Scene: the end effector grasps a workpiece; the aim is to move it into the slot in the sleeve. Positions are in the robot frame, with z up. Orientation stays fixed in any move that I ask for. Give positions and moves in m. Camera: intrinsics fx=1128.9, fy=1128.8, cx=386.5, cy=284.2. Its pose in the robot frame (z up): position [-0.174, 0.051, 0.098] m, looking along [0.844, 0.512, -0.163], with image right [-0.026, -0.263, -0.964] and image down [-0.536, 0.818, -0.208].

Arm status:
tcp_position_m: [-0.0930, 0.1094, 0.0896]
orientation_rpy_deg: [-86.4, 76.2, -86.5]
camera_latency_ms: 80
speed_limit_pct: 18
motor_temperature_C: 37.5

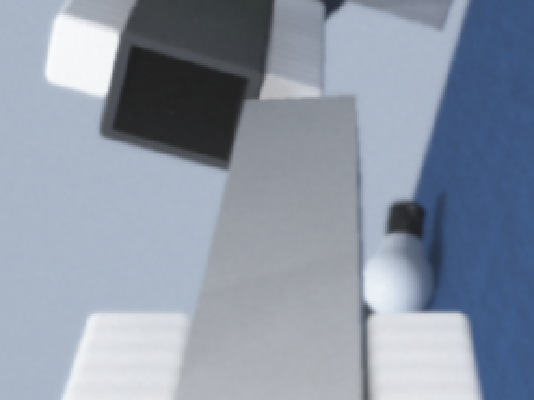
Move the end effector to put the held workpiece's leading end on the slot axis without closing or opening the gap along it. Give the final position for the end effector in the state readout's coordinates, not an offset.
[-0.0932, 0.1096, 0.1060]
